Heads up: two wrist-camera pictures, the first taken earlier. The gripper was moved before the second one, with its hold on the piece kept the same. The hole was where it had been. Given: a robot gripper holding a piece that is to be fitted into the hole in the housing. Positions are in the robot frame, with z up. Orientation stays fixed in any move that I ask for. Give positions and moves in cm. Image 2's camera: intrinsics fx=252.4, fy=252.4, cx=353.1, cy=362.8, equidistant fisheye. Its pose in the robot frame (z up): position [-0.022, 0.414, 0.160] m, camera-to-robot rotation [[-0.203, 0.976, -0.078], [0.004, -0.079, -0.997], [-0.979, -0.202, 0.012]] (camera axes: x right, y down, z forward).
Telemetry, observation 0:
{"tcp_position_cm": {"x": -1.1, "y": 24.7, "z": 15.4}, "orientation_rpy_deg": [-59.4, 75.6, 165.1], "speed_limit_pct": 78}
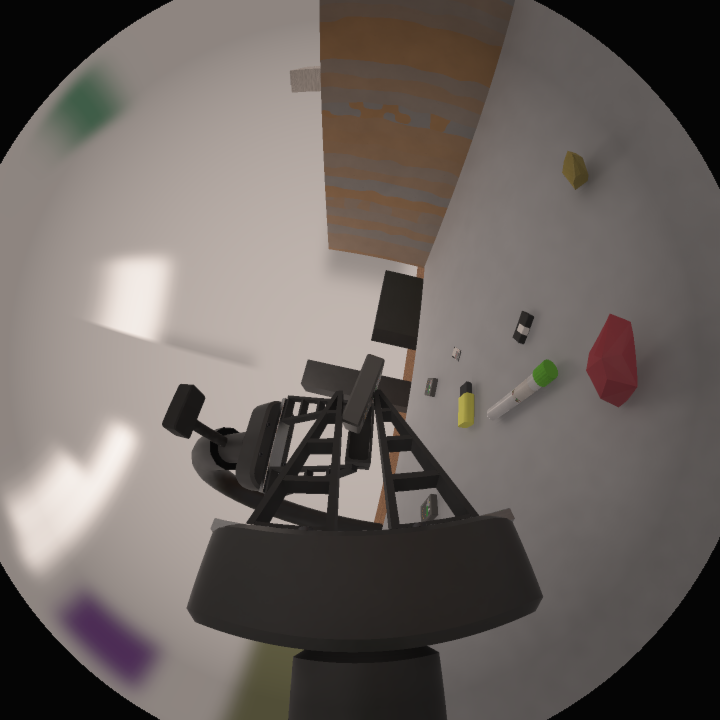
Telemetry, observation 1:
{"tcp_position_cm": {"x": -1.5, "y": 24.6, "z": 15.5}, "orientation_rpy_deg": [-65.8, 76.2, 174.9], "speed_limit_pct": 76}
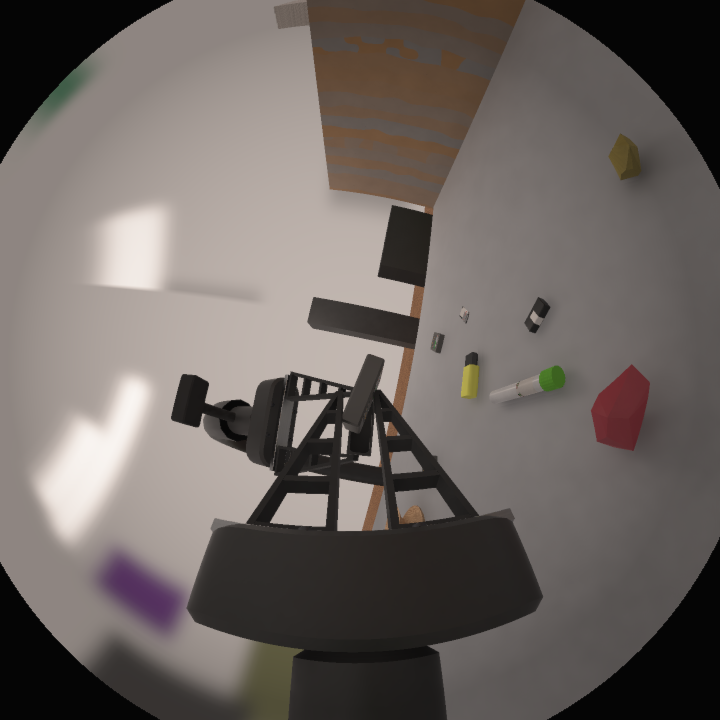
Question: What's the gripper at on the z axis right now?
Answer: 15.5 cm

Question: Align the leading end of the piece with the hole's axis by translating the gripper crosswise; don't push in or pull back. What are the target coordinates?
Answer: {"x": -0.5, "y": 24.9, "z": 15.4}

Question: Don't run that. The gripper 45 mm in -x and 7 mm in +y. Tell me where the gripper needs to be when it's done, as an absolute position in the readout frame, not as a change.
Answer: {"x": -6.0, "y": 25.3, "z": 15.5}
